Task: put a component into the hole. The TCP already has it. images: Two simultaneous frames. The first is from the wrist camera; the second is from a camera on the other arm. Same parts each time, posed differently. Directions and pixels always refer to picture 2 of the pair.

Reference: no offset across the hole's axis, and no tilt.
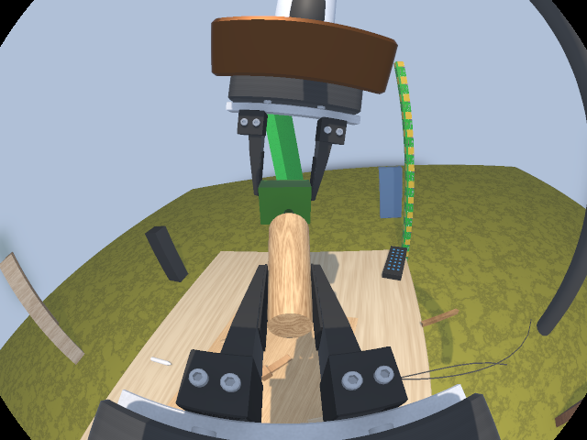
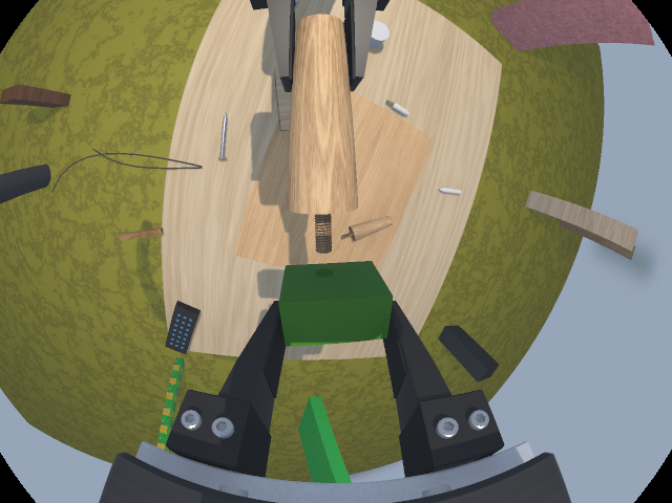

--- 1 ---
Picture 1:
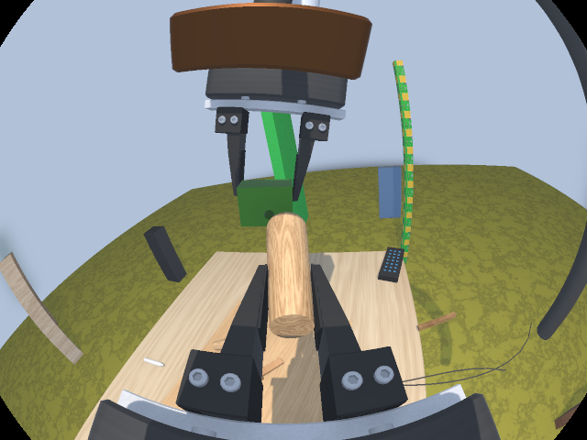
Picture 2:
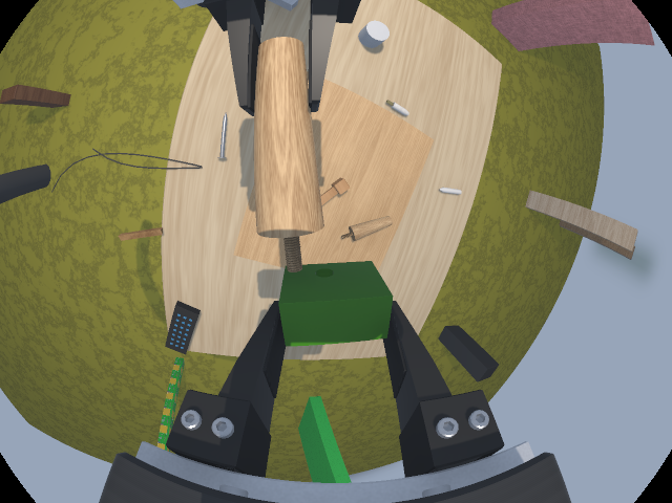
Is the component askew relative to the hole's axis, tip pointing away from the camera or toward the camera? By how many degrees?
Toward, 1°

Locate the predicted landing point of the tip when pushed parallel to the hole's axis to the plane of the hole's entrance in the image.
(295, 272)

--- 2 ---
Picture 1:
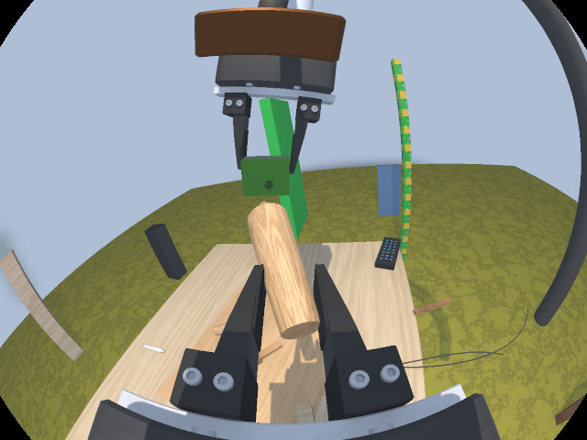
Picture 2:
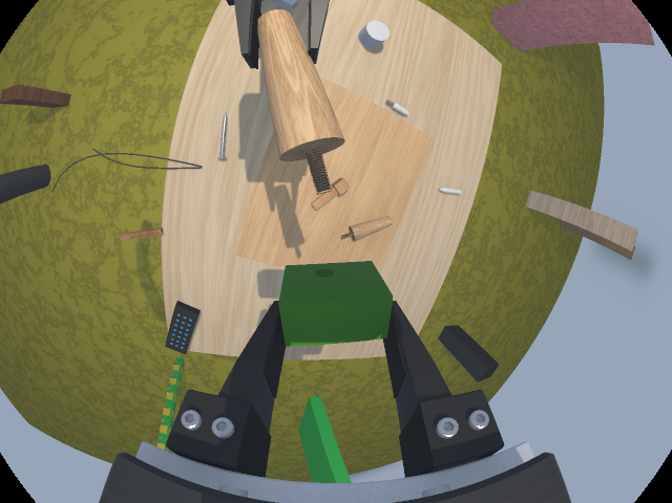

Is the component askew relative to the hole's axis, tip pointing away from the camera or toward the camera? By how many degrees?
Toward, 11°

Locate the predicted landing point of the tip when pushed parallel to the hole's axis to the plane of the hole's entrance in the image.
(326, 267)

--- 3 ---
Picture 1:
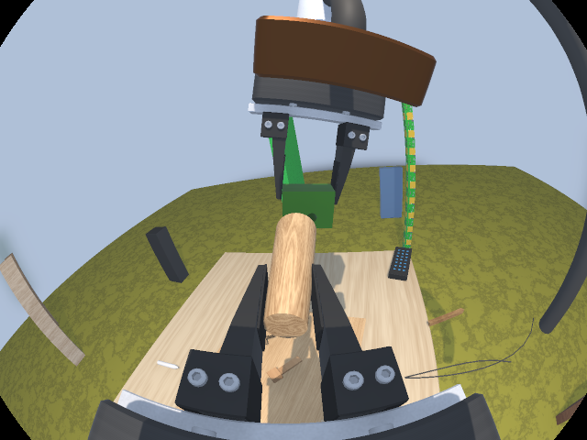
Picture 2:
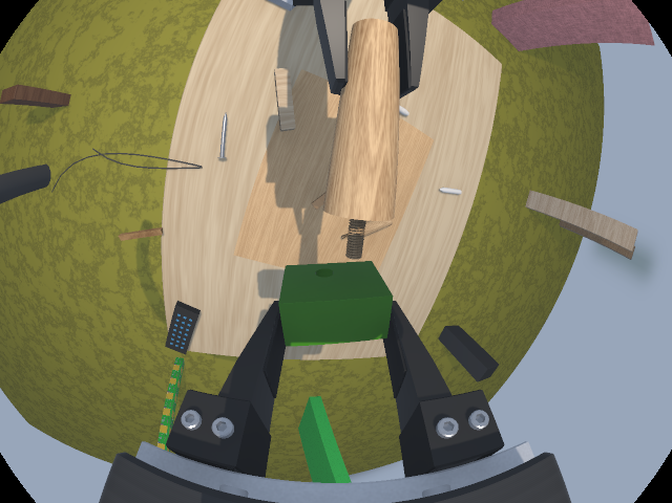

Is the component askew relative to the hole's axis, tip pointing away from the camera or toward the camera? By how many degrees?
Toward, 1°

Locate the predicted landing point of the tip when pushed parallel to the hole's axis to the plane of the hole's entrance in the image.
(353, 274)

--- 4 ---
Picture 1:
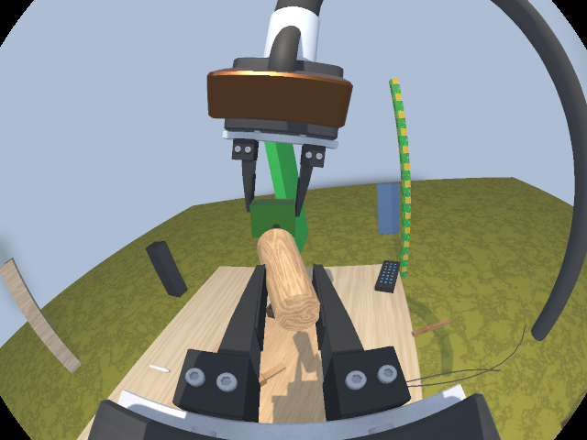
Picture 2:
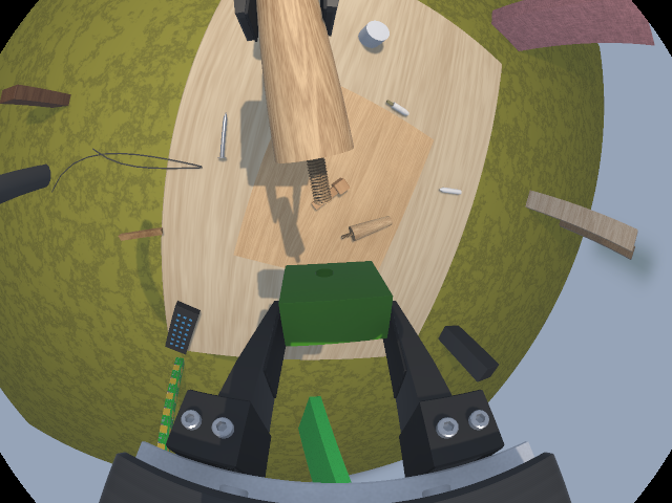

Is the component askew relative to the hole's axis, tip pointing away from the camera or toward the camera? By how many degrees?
Away, 10°

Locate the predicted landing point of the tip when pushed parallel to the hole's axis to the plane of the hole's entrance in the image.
(325, 277)
